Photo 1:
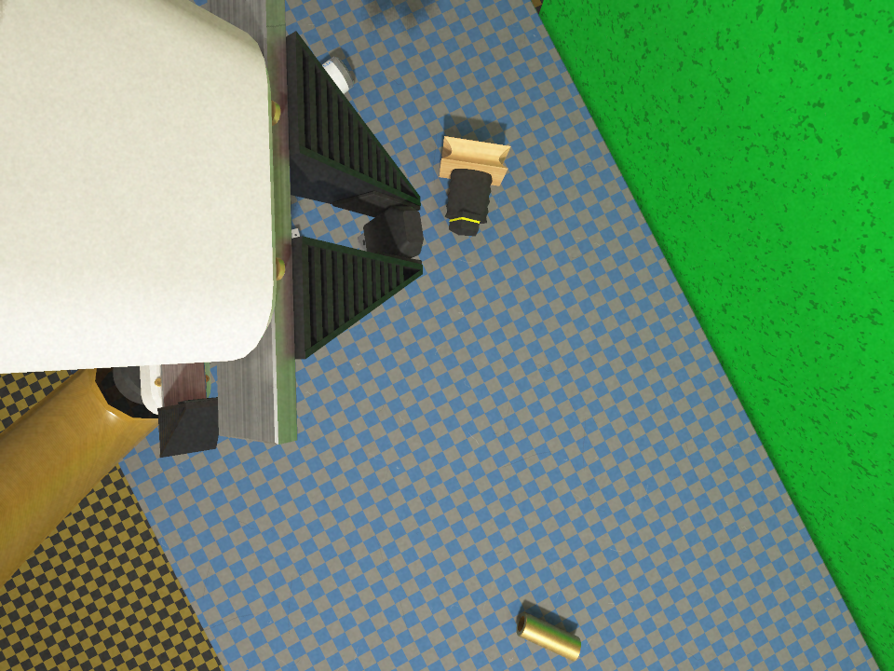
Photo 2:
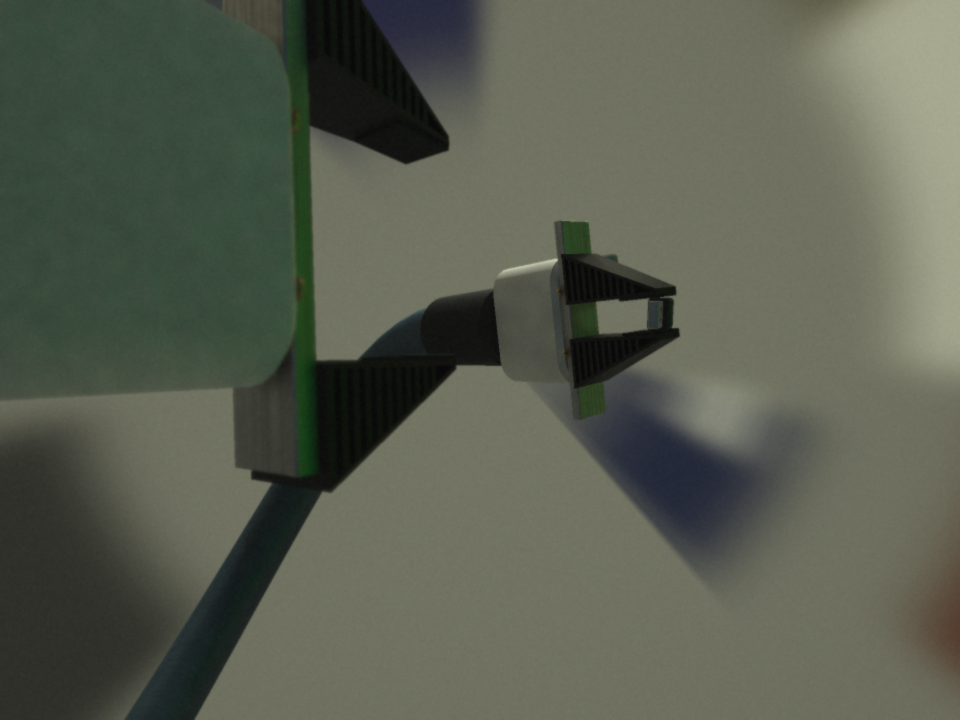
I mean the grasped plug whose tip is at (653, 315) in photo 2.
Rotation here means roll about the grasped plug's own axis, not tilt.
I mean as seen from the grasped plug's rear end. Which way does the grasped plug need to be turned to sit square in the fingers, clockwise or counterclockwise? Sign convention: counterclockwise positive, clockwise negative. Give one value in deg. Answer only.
-7.0
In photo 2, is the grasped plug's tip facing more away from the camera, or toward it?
toward
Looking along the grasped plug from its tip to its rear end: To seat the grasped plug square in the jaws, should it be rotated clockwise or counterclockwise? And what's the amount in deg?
7.0 degrees counterclockwise
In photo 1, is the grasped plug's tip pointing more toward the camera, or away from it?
away
